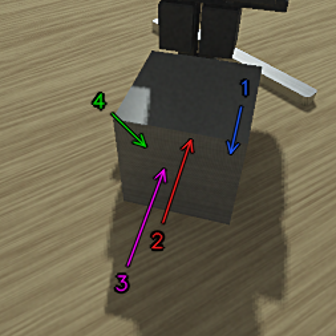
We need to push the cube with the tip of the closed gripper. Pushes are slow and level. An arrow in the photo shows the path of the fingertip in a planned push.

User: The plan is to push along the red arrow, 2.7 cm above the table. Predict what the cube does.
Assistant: It slides along with almost no turn.

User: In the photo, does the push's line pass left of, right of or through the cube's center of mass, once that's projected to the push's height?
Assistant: Through it

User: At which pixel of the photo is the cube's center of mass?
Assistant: (190, 136)

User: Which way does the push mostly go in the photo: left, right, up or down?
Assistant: up

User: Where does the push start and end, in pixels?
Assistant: From (163, 222) to (190, 140)
